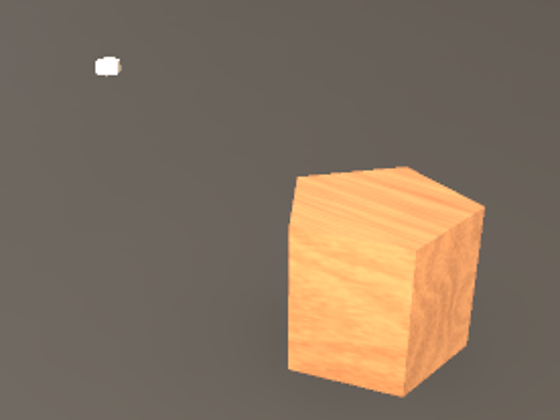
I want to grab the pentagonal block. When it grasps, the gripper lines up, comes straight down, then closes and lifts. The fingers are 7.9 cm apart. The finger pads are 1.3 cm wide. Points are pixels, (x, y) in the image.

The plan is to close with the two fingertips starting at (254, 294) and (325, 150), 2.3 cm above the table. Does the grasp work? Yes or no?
No
